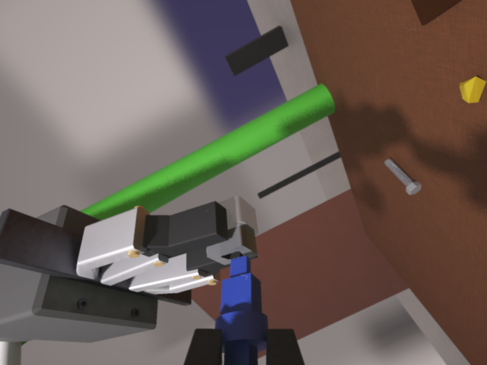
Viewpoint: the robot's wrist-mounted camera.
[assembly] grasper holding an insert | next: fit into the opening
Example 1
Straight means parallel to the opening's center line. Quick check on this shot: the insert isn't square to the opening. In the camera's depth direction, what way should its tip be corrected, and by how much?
Toward the camera, 10.1°
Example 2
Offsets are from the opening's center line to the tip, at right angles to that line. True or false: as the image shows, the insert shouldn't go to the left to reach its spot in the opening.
False
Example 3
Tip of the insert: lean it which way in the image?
Left
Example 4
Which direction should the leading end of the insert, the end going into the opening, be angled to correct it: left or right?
left
